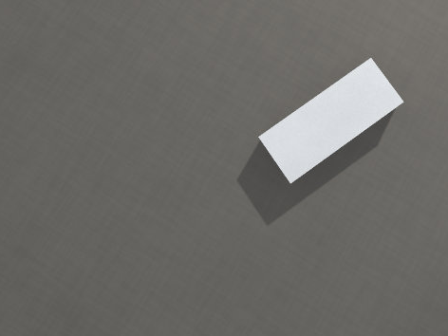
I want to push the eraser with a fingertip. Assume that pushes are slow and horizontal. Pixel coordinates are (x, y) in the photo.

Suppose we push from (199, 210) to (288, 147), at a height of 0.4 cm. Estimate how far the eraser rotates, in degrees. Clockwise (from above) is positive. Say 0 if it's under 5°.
0
